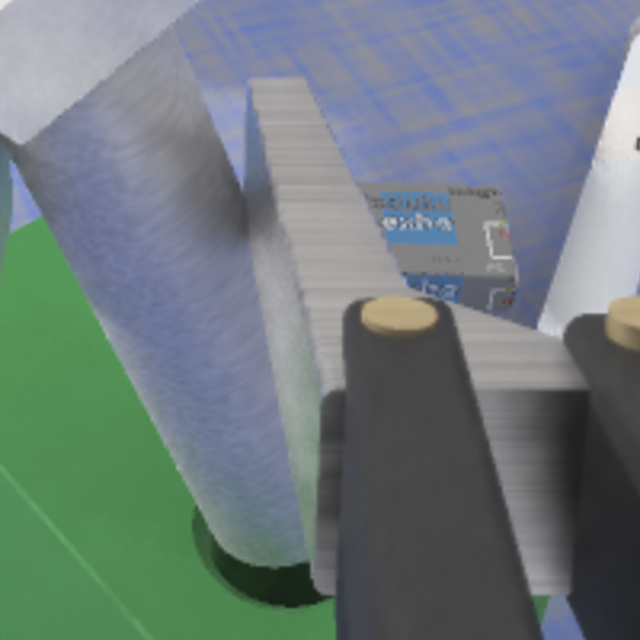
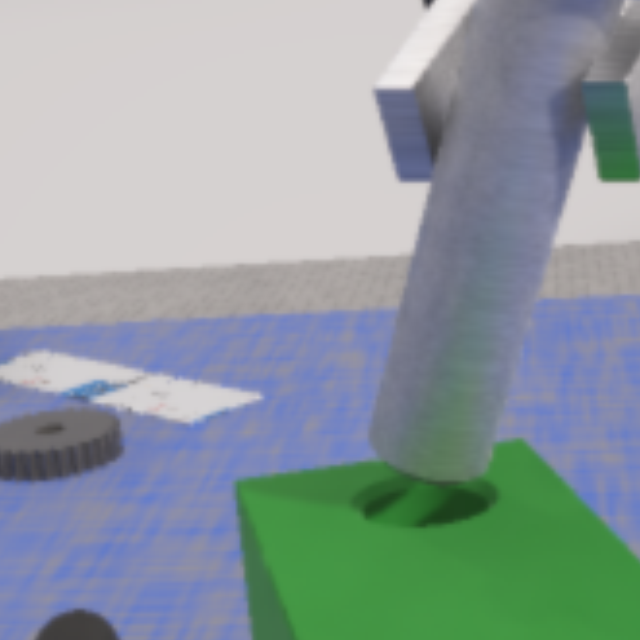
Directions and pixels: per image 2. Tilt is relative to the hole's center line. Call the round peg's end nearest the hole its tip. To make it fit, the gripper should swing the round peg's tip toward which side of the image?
Right
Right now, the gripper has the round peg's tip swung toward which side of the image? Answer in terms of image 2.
Left
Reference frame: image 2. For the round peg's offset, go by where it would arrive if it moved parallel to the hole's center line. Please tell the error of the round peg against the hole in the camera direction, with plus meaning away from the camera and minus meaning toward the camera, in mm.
+0.9 mm
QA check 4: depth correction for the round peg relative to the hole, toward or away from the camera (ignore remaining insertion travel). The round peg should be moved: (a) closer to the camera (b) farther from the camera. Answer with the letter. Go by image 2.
a
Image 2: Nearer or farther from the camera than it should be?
farther
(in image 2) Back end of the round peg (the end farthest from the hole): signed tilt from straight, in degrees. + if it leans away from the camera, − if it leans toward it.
-10°
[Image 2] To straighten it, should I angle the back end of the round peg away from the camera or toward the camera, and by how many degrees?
Away from the camera, 10 degrees
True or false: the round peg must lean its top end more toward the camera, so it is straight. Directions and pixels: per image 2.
False
